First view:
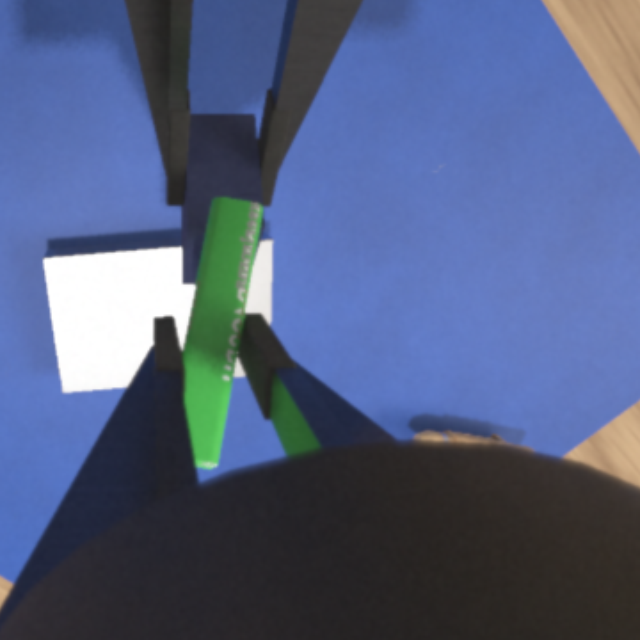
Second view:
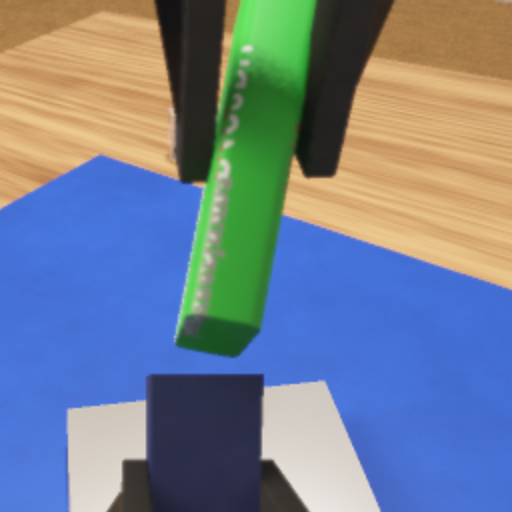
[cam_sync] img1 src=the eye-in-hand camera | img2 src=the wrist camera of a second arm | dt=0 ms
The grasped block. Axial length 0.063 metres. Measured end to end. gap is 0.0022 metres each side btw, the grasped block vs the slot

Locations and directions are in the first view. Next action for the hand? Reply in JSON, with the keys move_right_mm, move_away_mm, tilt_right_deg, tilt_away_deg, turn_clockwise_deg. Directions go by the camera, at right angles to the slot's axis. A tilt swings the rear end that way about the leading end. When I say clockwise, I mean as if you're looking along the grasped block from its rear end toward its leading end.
{"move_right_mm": -4.3, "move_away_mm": 25.1, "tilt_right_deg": 12, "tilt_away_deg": -9, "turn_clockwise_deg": 0}
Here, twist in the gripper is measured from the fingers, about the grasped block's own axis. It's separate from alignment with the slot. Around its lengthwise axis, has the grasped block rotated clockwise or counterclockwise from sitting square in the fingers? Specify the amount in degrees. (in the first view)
Counterclockwise, 2°
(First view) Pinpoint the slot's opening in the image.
[219, 258]
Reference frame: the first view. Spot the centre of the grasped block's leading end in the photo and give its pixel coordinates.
[233, 221]
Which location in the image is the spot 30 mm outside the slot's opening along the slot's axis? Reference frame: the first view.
[223, 346]
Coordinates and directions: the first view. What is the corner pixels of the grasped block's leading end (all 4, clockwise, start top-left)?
[213, 195], [265, 204], [250, 244], [206, 236]
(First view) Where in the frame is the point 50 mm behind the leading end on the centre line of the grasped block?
[198, 407]
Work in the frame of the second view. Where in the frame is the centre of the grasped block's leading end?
[213, 338]
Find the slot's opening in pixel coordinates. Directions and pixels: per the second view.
[198, 375]
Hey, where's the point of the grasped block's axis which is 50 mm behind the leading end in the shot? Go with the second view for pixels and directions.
[265, 66]
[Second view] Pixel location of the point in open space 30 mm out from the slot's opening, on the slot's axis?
[200, 230]
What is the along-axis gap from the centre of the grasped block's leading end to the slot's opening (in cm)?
0.60 cm
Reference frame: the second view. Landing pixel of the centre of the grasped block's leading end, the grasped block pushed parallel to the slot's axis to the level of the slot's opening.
[213, 372]
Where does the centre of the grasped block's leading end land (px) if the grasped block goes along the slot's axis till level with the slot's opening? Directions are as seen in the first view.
[232, 203]
